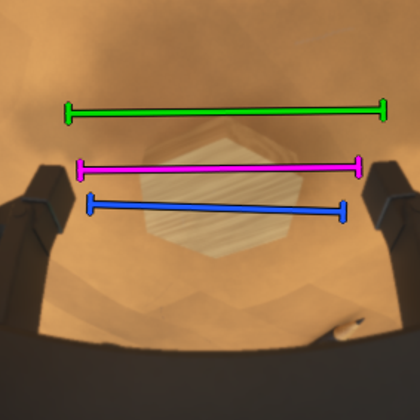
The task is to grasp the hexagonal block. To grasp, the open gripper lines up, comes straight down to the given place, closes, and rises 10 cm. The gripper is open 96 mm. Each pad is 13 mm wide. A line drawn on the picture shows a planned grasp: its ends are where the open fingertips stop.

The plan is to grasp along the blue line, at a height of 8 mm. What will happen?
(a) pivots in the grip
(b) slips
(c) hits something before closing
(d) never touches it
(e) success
e
